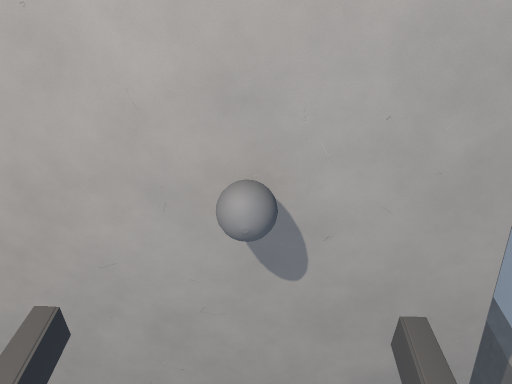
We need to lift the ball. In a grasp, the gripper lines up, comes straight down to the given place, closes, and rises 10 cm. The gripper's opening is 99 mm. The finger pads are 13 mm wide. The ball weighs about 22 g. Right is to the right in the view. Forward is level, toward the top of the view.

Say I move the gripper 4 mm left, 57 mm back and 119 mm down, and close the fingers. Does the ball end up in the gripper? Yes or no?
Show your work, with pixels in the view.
Open fingertips: [163, 222] and [320, 226]
Their height above the table: 35 mm
Way in: clear.
The fingers overlap it by 6 mm from their tips.
They meet a corner or a slope.
That's too steep for friction to hold.
Answer: No
